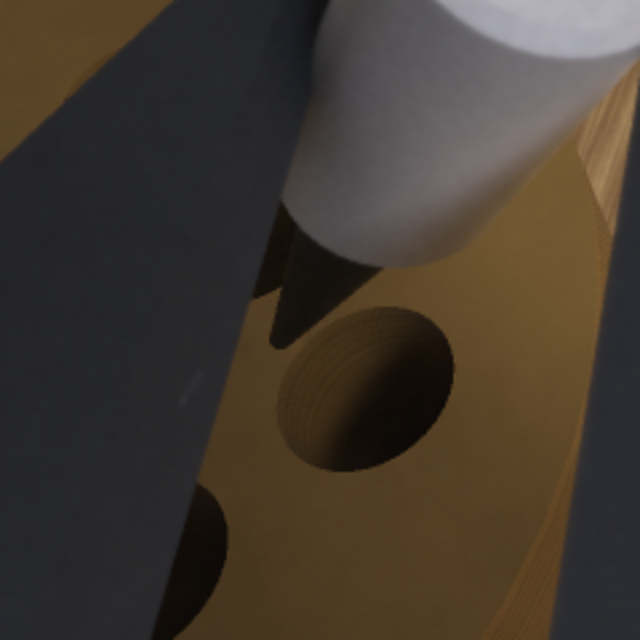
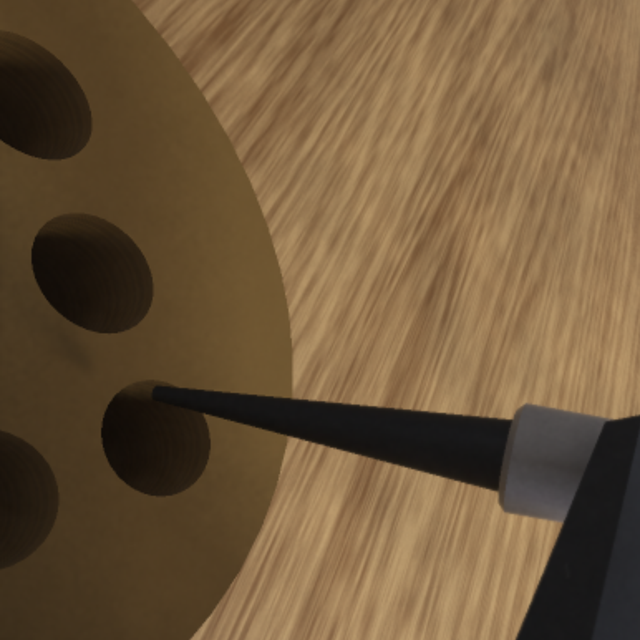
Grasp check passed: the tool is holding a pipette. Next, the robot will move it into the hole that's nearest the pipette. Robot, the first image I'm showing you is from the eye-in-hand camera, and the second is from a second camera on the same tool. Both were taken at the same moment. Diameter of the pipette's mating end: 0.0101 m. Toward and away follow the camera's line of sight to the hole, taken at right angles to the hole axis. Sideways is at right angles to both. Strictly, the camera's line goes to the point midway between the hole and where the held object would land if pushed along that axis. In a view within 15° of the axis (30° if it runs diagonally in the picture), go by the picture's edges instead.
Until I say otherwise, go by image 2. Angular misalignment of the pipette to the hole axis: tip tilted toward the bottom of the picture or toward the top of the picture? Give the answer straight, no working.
up
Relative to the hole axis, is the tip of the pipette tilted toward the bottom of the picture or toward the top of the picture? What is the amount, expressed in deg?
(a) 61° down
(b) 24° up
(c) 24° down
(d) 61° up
b
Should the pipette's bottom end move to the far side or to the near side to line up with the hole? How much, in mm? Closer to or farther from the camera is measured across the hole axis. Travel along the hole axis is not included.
3 mm to the far side
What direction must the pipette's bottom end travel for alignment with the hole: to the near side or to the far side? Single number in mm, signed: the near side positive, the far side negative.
-3
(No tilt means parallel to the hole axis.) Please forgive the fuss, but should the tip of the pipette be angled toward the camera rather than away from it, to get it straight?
No
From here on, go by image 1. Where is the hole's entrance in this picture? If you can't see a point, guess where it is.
x=366, y=386
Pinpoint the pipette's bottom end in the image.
x=281, y=338
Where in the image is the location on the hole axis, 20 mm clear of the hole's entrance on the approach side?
x=286, y=297
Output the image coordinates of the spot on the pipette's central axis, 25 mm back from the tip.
x=332, y=259
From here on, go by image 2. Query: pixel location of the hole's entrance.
x=159, y=437
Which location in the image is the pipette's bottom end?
x=156, y=392
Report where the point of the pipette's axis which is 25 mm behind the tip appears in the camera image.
x=346, y=427
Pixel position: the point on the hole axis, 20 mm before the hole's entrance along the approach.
x=269, y=412
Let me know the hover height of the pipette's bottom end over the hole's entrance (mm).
6
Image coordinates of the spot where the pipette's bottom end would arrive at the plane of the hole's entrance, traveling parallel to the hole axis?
x=124, y=400
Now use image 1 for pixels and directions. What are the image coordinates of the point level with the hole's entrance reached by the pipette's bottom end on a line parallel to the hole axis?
x=304, y=363
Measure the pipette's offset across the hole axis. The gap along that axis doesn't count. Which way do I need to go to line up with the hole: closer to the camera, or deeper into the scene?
Closer to the camera.
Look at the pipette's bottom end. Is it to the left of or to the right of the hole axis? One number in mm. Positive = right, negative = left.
-3
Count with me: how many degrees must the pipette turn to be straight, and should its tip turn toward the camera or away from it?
28 degrees, toward the camera.
